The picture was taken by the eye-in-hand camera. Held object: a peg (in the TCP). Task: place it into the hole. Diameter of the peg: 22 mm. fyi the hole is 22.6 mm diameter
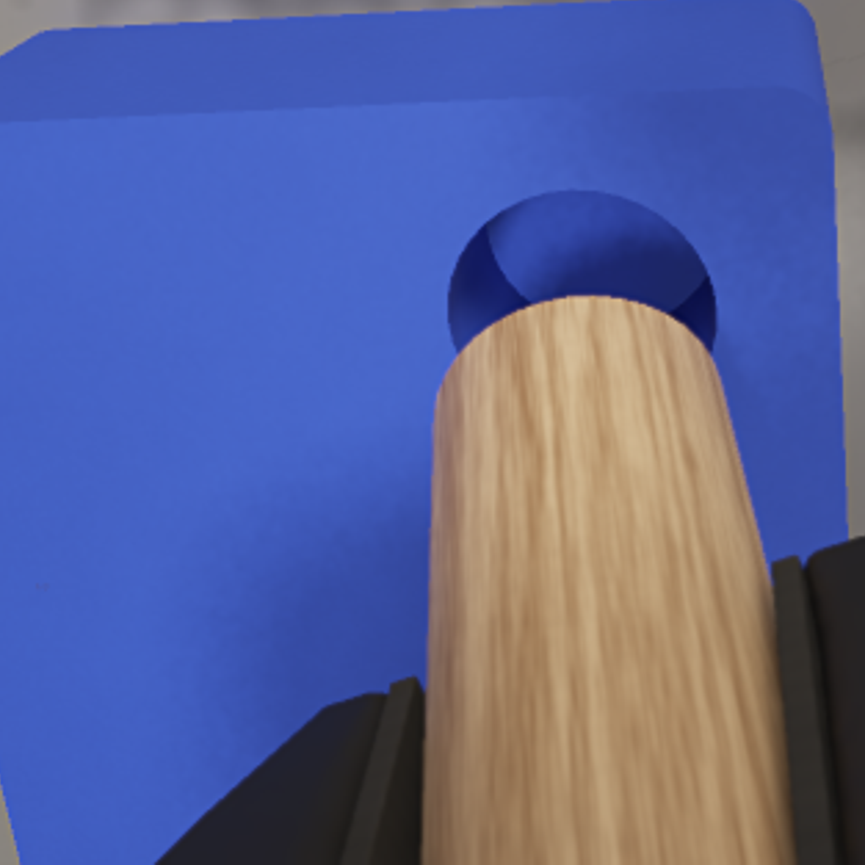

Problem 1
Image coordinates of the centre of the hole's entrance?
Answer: (581, 315)
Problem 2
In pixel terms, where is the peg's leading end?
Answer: (578, 398)
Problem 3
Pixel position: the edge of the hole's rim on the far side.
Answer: (556, 431)
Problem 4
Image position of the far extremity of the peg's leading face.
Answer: (555, 487)
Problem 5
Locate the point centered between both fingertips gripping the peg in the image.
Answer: (622, 684)
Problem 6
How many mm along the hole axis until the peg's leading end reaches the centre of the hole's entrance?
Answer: 10 mm
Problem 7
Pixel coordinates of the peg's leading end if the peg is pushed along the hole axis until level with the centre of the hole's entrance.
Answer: (591, 337)
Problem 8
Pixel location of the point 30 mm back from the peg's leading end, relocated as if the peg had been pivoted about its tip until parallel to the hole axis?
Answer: (519, 676)
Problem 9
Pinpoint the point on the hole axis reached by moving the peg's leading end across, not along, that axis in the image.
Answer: (567, 375)
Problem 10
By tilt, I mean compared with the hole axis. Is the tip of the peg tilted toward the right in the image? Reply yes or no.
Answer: no
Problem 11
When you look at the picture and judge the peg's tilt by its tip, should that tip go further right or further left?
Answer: The tip should go further right.
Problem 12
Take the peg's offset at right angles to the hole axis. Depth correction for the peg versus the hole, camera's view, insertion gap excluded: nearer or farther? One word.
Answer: nearer
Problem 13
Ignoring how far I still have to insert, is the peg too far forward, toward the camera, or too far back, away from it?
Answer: It's too far back.
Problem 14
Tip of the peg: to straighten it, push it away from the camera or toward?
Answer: Away
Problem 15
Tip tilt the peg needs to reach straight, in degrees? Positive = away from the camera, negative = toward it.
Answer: +7°
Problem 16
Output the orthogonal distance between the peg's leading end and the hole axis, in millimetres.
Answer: 2 mm
